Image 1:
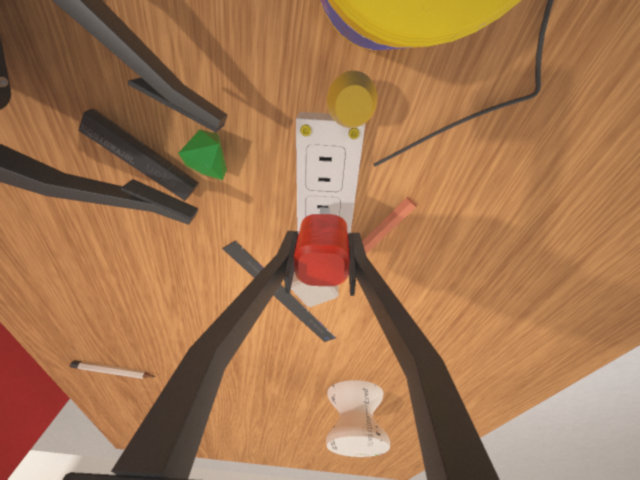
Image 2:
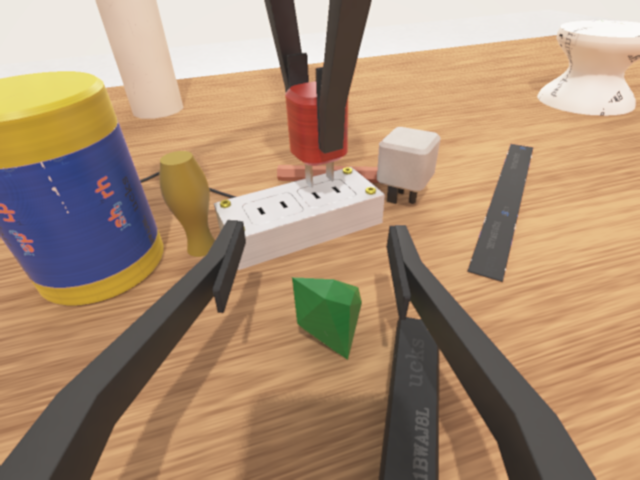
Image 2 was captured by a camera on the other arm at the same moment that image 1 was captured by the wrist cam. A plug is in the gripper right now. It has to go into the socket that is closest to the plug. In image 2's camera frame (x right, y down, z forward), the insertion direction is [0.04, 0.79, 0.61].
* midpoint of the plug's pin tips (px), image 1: [324, 217]
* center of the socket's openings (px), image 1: [322, 215]
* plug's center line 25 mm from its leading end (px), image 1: [323, 240]
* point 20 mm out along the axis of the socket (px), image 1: [320, 232]
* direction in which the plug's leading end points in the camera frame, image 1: [0.04, -0.59, 0.81]
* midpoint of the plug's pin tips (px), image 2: [319, 182]
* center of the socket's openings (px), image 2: [326, 192]
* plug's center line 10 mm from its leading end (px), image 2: [319, 165]
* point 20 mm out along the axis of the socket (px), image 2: [325, 159]
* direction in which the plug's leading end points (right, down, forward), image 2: [0.04, 0.79, 0.61]
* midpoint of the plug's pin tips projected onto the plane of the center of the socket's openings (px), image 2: [320, 192]
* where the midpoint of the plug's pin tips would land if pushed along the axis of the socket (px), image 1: [325, 212]
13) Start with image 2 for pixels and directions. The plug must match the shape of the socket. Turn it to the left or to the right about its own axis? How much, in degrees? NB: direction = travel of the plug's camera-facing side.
2 deg left
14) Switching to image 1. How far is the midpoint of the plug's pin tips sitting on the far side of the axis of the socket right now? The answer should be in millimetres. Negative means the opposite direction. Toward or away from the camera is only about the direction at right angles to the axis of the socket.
-3
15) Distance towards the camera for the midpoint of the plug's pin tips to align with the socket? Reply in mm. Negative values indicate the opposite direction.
-3
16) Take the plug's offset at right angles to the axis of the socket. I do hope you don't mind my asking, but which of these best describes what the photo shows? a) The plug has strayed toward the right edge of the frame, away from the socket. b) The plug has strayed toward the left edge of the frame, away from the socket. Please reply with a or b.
a
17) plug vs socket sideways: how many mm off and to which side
2 mm, right
